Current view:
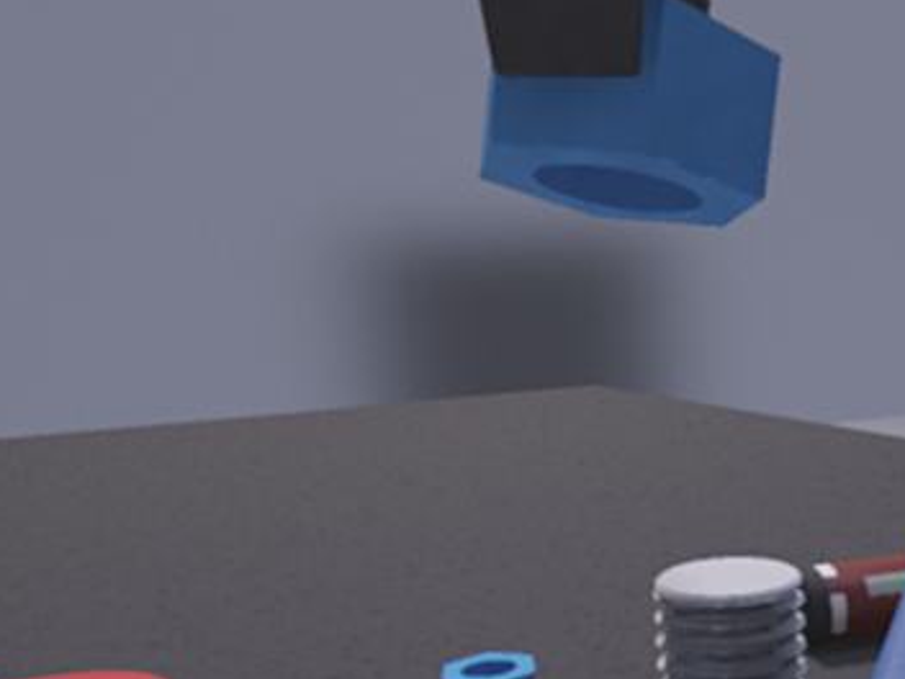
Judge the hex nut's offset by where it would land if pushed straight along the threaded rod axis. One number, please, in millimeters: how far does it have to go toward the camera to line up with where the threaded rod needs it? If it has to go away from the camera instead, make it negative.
+3.7 mm

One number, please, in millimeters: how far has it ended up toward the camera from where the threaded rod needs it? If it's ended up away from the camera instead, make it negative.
-3.7 mm

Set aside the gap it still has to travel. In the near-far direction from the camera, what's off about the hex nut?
It's too far from the camera.

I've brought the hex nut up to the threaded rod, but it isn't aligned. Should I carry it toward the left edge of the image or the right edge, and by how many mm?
The right edge, 11.0 mm

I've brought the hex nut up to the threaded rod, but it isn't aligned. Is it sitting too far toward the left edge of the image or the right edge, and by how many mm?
The left edge, 11.0 mm

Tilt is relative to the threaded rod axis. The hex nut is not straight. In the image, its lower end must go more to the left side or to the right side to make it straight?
right

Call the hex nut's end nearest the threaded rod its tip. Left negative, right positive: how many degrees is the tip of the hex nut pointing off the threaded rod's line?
-9.6°

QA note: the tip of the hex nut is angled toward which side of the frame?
Left

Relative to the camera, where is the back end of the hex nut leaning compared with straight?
Away from the camera

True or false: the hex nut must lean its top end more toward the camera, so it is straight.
True

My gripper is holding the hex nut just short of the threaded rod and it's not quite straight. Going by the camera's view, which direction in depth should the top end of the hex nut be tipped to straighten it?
Toward the camera
